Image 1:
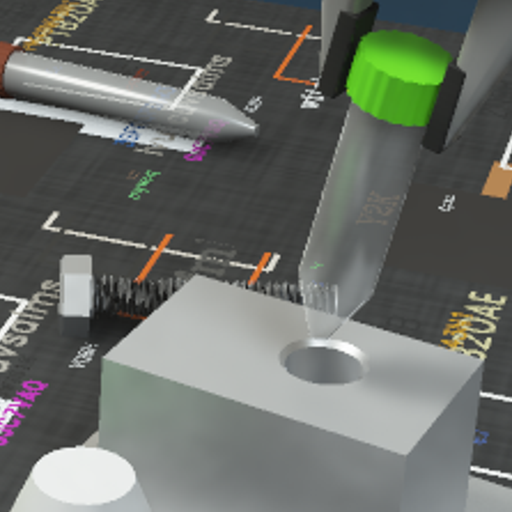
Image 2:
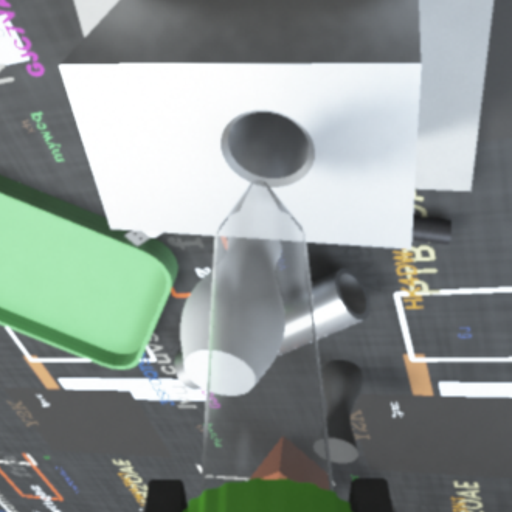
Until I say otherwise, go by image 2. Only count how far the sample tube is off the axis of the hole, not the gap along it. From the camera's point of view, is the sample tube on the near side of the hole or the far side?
The far side.

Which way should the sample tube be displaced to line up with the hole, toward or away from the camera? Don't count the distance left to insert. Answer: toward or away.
toward

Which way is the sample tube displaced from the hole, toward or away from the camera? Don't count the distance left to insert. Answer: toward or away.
away

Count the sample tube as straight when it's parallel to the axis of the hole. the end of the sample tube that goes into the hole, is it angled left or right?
left

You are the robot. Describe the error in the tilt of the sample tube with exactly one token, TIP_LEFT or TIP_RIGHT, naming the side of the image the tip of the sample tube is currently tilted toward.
TIP_LEFT

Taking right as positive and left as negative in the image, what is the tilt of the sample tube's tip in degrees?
-11.7°
